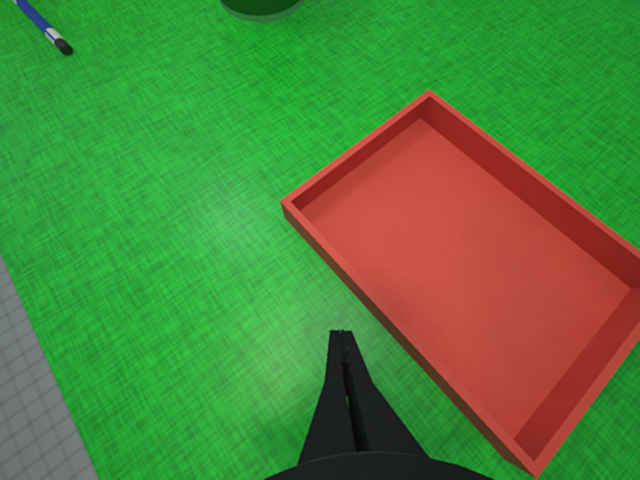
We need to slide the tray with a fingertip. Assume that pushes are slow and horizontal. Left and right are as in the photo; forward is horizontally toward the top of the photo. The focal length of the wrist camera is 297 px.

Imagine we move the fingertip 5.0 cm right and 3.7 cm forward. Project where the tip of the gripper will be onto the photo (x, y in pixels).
[434, 267]

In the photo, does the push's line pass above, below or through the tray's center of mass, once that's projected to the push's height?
Through it

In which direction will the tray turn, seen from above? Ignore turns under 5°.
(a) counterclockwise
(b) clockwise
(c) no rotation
c

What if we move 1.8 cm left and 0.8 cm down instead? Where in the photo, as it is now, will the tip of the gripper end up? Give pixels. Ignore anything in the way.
[302, 344]

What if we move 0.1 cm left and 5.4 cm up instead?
[347, 342]

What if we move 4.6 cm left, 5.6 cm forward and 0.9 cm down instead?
[255, 240]

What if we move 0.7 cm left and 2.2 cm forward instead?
[324, 297]
